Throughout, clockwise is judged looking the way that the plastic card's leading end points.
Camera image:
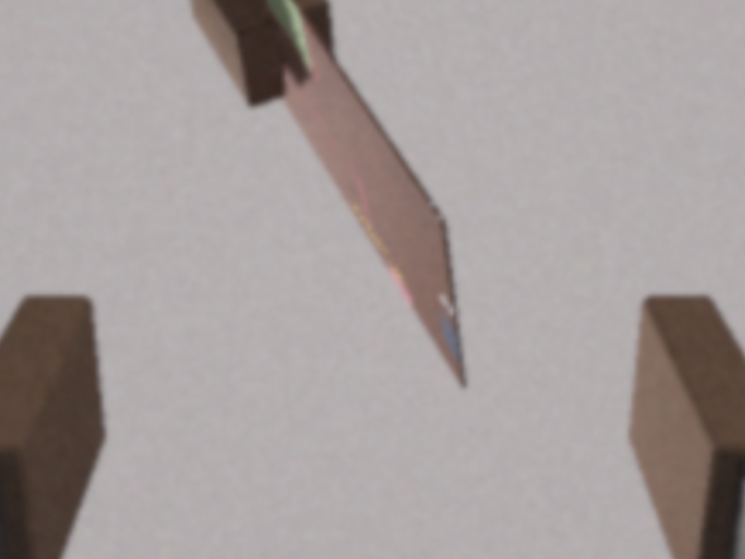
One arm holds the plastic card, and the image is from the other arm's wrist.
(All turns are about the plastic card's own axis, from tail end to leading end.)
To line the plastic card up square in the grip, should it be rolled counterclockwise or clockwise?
Counterclockwise
